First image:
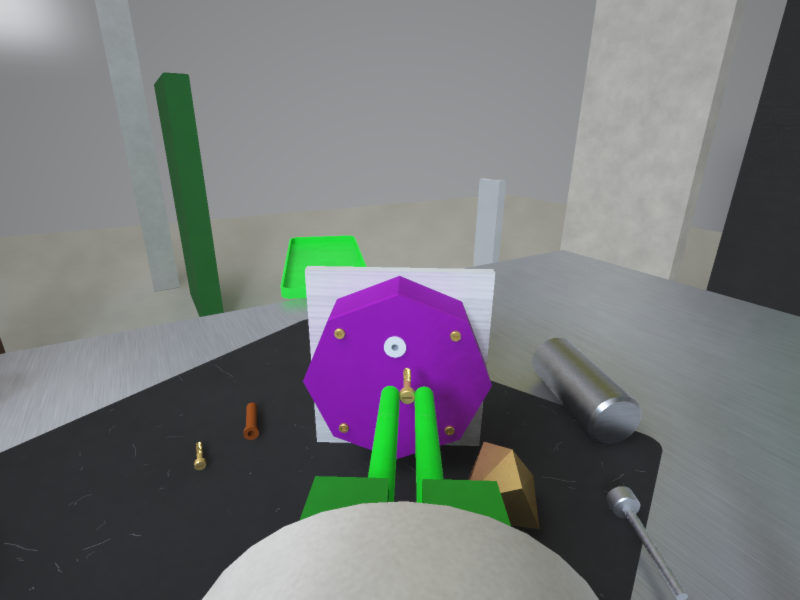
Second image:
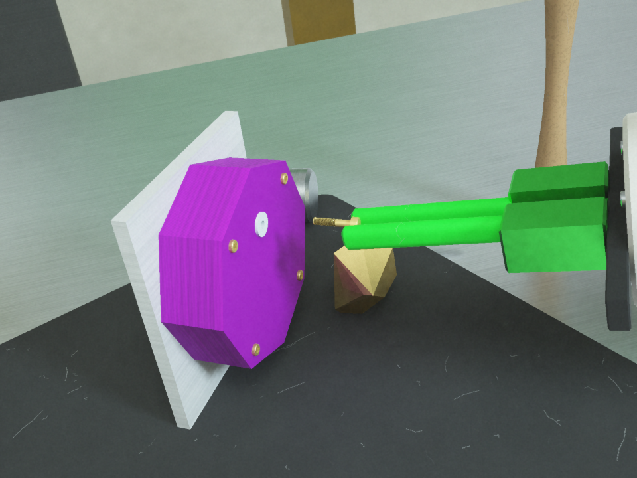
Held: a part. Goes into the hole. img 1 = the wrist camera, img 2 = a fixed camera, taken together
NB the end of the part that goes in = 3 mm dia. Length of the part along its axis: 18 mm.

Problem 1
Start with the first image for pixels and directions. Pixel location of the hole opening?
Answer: x=395, y=347
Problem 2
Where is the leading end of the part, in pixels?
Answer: x=407, y=371
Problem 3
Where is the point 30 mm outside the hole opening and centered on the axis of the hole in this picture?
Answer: x=392, y=385
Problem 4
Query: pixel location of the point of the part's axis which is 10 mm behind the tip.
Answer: x=407, y=385
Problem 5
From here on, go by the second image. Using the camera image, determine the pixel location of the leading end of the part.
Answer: x=314, y=221
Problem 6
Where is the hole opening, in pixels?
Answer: x=262, y=224
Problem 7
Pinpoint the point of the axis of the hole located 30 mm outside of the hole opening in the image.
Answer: x=335, y=230
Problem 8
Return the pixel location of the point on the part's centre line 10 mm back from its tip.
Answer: x=338, y=223
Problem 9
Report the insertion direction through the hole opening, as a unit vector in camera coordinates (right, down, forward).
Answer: [-0.94, -0.09, 0.34]
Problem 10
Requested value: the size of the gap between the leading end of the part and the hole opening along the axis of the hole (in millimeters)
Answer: 19.5 mm
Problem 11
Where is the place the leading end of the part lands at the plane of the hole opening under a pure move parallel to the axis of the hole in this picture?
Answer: x=268, y=217
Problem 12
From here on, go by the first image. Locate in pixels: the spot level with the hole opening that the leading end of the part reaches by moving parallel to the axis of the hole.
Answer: x=407, y=347
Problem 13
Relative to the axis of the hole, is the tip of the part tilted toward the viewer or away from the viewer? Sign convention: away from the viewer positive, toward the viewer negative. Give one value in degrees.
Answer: -1
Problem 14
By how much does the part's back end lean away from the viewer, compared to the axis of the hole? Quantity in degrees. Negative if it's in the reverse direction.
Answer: 1
